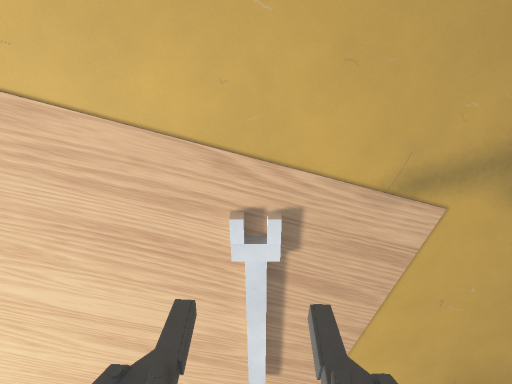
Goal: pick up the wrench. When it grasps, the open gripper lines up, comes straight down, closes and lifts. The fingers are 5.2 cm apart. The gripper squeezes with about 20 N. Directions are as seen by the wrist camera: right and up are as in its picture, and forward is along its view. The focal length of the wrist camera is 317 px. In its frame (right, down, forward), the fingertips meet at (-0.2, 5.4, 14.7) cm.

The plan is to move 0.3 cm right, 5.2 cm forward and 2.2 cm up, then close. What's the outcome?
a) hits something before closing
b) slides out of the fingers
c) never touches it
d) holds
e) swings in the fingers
d

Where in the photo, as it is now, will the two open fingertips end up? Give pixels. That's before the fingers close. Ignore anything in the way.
(217, 242) and (300, 245)

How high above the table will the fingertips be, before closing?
0.5 cm

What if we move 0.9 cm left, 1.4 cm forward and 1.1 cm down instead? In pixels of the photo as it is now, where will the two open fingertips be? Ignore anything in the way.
(183, 318) and (285, 321)

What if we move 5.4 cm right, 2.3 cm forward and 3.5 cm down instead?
(305, 357) and (402, 361)
